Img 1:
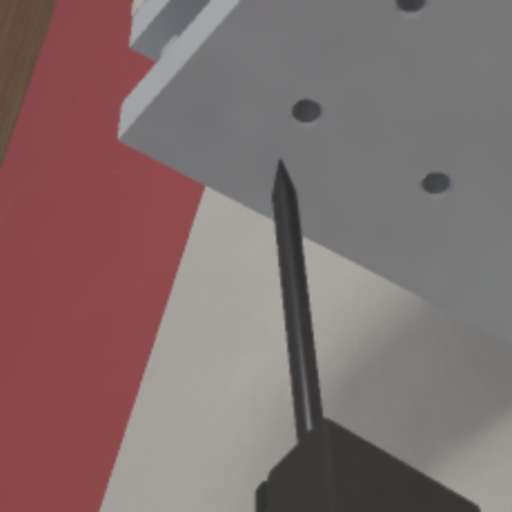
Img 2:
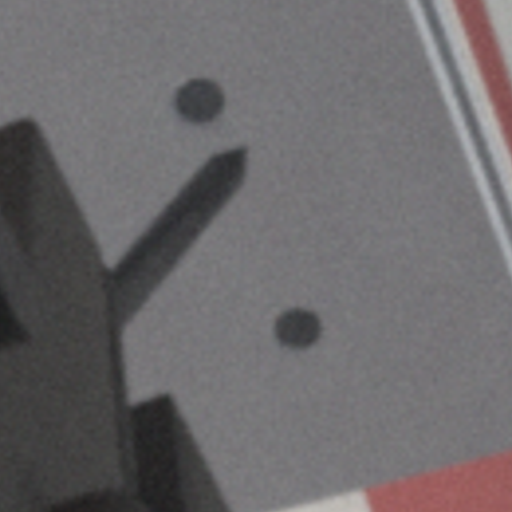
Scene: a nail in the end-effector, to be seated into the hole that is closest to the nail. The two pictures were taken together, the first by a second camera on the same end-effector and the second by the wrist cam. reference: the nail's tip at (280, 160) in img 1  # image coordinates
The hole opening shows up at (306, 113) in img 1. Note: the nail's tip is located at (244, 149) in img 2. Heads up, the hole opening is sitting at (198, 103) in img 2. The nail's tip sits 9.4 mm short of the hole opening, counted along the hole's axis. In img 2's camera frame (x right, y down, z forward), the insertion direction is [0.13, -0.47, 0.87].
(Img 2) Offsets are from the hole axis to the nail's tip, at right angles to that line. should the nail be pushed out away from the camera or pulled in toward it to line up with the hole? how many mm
pushed out away from the camera, 2 mm

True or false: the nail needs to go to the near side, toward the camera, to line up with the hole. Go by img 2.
False

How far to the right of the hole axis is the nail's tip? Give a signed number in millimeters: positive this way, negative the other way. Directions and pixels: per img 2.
+3

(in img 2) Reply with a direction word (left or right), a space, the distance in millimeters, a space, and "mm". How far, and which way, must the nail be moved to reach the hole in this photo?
left 3 mm

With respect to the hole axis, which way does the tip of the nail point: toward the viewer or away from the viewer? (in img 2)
Away

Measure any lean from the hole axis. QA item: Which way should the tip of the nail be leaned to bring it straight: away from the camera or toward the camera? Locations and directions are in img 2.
The tip should be leaned 4° toward the camera.

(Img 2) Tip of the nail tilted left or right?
Right

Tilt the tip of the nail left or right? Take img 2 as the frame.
Left

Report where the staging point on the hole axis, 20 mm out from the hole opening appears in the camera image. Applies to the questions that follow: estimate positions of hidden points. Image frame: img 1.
(312, 247)

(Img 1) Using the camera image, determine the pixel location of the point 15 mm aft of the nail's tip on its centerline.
(295, 295)

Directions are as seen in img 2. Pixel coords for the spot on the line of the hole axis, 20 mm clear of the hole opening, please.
(184, 255)

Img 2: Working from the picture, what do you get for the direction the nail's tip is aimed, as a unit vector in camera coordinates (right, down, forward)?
[0.41, -0.37, 0.83]

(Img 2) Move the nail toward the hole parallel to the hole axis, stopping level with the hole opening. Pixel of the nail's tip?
(247, 83)

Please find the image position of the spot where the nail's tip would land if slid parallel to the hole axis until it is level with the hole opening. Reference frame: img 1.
(279, 101)

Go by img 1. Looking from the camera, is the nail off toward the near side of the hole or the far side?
Near side

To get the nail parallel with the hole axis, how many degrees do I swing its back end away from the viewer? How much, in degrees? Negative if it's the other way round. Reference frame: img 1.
-17

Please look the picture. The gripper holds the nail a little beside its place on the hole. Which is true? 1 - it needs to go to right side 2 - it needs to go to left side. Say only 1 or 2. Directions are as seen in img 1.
1

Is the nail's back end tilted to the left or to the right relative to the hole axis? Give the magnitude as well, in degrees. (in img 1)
4 degrees right

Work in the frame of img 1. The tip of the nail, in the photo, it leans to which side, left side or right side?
left
